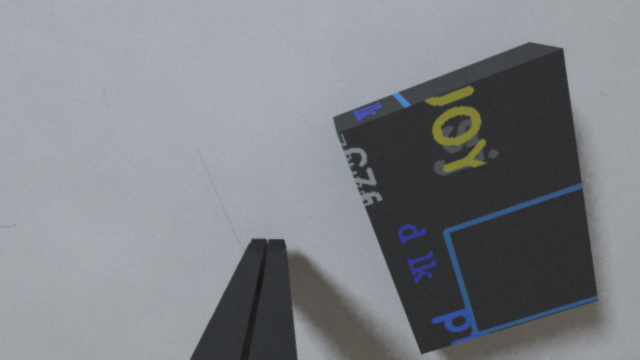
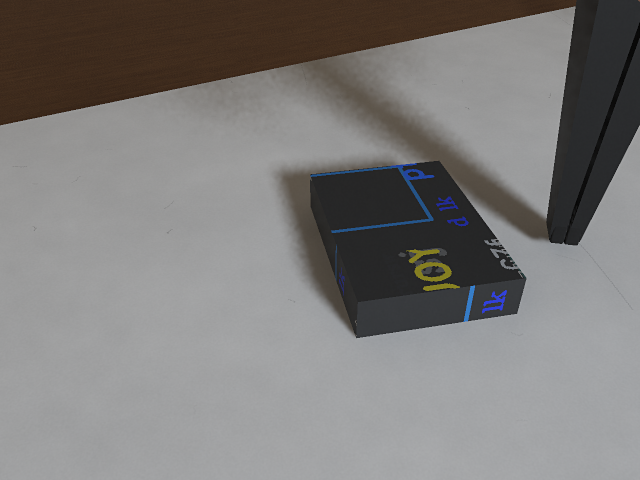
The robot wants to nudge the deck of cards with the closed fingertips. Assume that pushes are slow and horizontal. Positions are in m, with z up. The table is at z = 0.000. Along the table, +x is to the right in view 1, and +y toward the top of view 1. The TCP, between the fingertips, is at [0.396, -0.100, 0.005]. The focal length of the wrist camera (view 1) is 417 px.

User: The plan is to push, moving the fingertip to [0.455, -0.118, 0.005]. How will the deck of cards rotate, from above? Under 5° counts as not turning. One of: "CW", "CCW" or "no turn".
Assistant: CCW

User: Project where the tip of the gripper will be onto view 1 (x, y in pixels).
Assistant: [440, 296]

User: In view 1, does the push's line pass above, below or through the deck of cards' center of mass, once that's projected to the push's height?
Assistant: Below it
